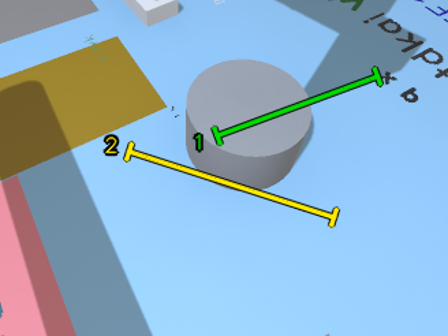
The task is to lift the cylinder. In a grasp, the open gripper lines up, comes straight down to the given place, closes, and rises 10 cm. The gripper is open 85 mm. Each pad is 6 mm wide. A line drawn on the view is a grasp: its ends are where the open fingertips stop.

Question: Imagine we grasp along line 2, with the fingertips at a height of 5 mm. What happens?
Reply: A finger catches its edge, and pushes it aside.
